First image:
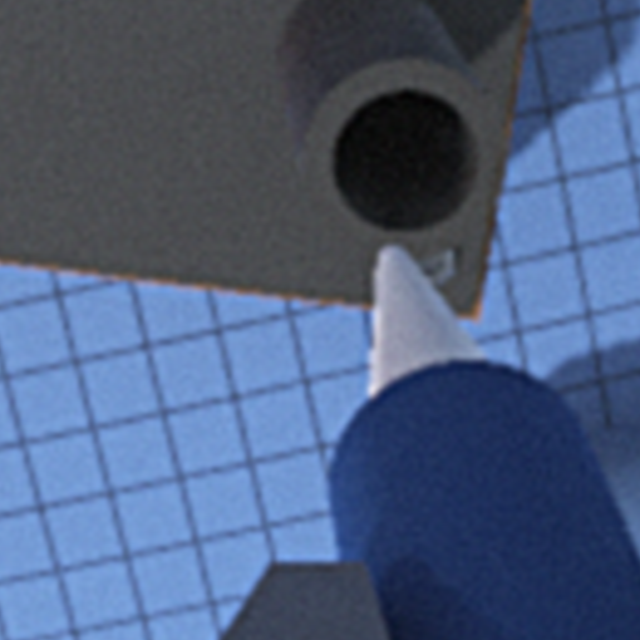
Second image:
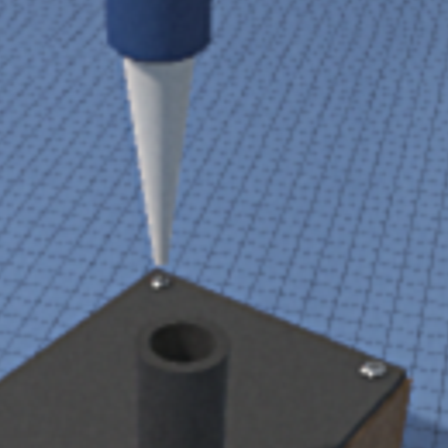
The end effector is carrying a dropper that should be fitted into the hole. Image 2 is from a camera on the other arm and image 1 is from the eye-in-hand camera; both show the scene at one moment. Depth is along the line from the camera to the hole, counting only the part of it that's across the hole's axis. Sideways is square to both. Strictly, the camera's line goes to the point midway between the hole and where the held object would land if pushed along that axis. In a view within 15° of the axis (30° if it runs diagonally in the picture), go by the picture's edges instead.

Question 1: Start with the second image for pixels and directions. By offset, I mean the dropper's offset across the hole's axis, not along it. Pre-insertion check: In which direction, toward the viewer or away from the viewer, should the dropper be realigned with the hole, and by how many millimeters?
Away from the viewer, 1.4 mm
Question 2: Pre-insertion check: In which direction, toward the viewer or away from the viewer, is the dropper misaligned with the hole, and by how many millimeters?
Toward the viewer, 1.4 mm
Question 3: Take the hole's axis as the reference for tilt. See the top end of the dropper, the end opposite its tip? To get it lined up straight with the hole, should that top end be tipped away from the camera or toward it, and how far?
Away from the camera, 2 degrees.
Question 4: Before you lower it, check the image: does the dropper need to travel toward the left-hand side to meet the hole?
No
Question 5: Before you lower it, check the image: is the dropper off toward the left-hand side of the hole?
Yes
